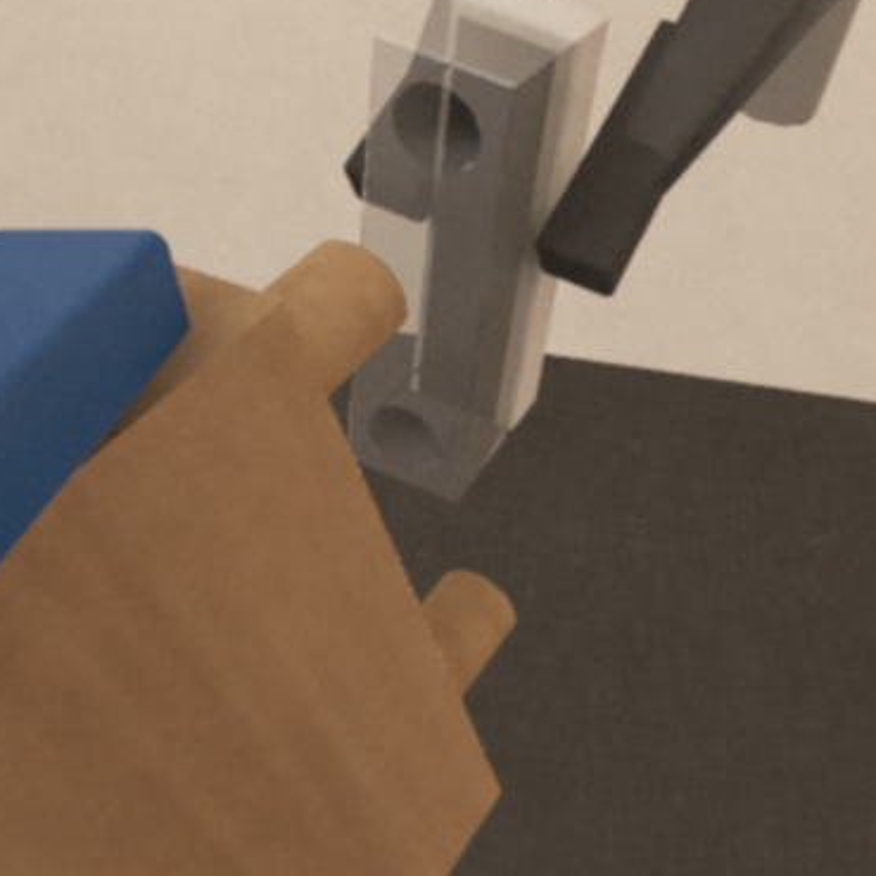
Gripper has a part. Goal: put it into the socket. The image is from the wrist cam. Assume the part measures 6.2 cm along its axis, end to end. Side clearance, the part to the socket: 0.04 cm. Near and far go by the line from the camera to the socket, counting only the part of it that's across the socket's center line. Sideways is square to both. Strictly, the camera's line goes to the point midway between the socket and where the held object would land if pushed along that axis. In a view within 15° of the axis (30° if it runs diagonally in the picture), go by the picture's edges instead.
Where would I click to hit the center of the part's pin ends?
[433, 460]
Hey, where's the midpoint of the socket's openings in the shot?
[418, 299]
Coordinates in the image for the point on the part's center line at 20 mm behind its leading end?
[268, 642]
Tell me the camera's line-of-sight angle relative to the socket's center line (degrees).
45
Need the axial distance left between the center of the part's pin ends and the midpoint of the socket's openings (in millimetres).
20
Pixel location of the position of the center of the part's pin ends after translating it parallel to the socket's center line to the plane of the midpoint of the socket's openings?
[531, 341]
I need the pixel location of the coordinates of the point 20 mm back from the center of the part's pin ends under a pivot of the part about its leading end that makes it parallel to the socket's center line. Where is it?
[293, 628]
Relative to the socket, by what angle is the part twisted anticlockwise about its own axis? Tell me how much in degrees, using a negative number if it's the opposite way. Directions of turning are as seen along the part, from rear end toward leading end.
+15
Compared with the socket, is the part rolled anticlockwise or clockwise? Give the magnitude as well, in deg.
15° anticlockwise
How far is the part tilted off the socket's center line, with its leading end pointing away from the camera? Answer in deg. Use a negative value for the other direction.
-14
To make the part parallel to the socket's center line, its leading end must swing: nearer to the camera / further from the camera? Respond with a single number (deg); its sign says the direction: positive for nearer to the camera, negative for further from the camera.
-14
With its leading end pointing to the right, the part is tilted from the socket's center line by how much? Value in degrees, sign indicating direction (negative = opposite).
+1
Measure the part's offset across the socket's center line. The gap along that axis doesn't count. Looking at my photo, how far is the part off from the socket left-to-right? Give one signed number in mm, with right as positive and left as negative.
+12 mm
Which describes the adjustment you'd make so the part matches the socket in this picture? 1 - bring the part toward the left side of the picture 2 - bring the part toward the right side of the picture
1
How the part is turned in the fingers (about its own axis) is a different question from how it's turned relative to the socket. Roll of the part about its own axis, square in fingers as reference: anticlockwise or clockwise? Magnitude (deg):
1° clockwise
